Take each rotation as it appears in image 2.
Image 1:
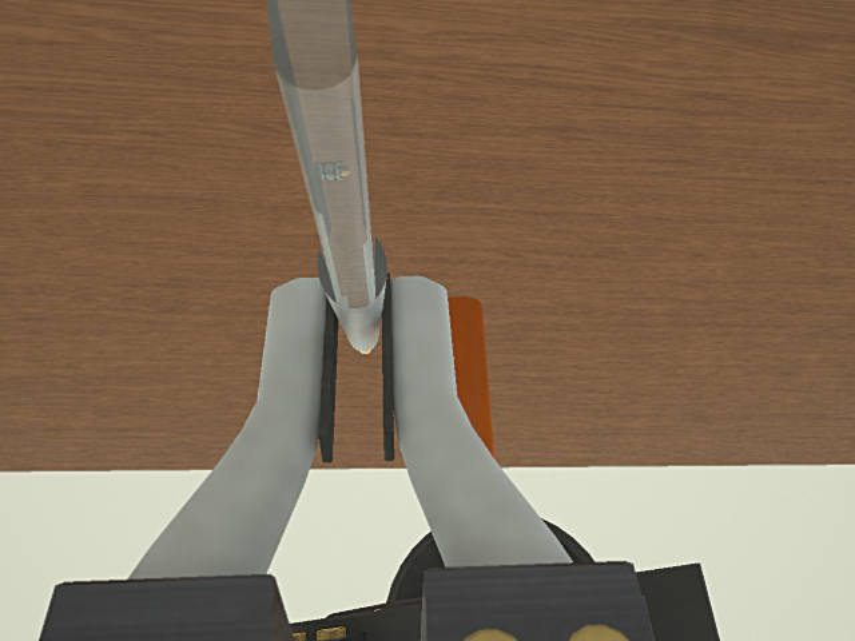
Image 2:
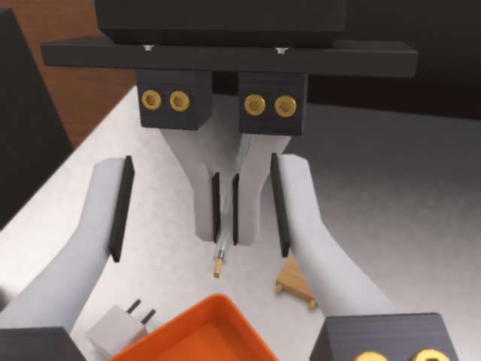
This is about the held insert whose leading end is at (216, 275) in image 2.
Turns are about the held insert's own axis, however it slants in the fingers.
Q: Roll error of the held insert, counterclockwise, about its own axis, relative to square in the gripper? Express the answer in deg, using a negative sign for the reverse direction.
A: -5.9
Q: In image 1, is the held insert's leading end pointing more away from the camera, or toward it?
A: Away
